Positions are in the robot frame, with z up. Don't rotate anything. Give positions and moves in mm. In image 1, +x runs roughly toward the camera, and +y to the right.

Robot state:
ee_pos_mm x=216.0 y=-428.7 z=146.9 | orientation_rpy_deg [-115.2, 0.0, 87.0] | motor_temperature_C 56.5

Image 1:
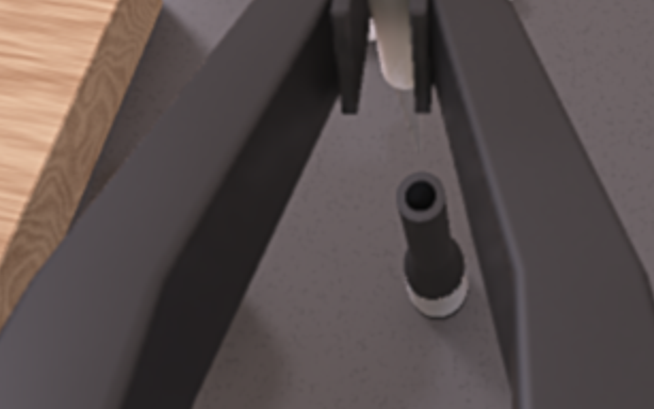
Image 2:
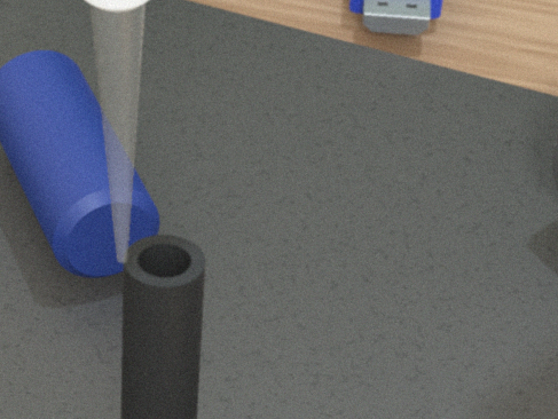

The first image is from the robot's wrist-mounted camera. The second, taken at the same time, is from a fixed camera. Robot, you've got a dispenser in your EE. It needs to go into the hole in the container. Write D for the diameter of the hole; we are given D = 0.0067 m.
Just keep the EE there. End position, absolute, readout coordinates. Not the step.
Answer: x=216.0 y=-428.7 z=146.9
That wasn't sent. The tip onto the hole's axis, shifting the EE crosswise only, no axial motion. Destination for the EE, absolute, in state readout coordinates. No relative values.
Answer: x=223.7 y=-429.0 z=146.9
